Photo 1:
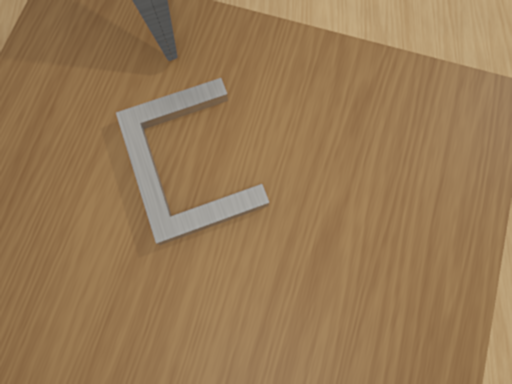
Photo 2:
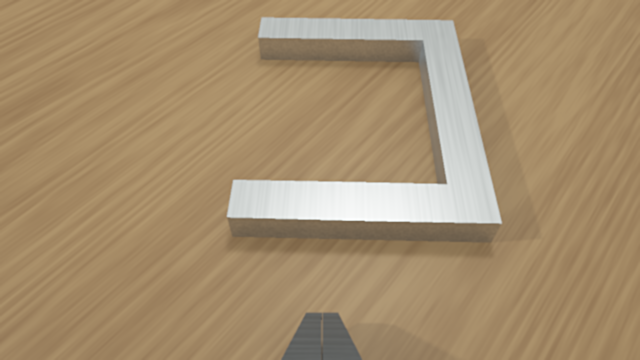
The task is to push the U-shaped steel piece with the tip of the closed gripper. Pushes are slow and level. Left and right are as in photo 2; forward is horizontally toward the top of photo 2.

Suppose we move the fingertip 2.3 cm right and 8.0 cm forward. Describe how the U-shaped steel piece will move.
It slides along with almost no turn.

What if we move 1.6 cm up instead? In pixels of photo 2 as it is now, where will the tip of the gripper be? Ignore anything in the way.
(322, 303)
